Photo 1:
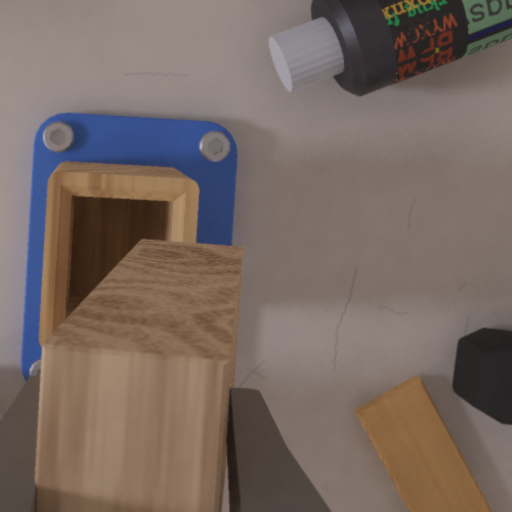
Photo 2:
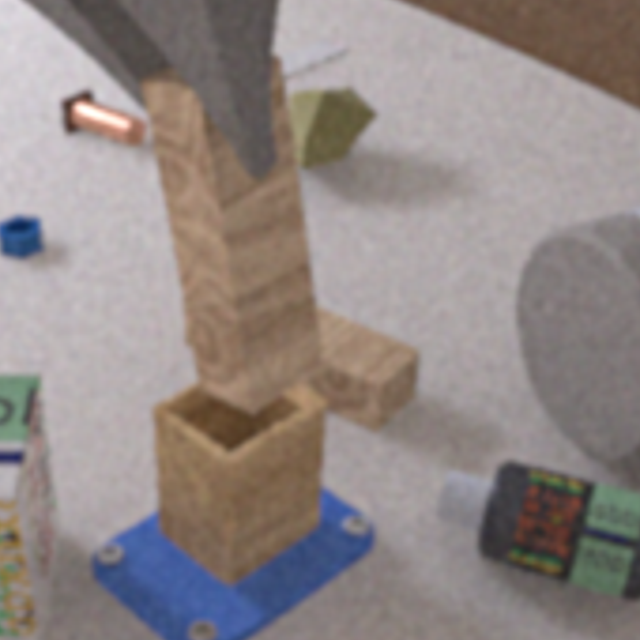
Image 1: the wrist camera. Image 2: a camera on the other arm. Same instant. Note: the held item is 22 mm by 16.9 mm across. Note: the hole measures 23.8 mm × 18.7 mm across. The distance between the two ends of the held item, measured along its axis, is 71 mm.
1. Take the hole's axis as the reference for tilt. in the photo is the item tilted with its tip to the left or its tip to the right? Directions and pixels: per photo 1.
right
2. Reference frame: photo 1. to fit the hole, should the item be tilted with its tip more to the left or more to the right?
left
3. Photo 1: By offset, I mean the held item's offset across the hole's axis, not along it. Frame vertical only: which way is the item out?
Toward the bottom
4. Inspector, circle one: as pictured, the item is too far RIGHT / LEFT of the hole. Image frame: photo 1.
Right
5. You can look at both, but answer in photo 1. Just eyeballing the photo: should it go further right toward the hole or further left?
It should go further left.
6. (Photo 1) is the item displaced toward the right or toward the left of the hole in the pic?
toward the right
